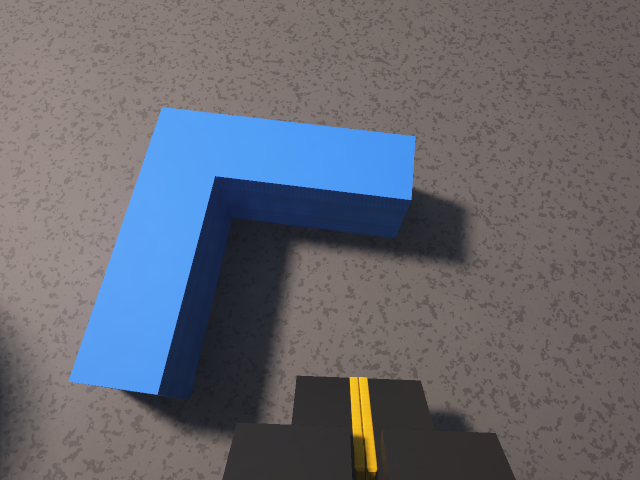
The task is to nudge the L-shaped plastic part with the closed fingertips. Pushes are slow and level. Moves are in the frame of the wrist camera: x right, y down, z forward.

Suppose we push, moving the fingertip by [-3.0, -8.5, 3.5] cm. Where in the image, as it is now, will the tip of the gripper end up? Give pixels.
[260, 120]

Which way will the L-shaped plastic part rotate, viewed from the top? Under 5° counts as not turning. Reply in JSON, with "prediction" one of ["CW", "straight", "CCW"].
{"prediction": "CCW"}
